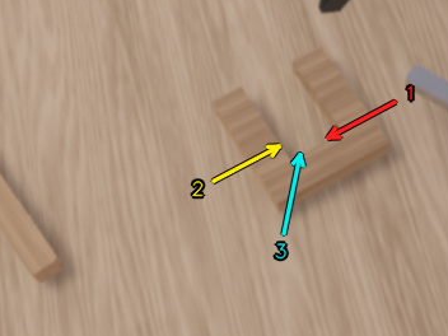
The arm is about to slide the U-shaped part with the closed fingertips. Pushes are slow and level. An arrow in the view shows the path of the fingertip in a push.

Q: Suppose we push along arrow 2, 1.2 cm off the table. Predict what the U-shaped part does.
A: It slides along with almost no turn.
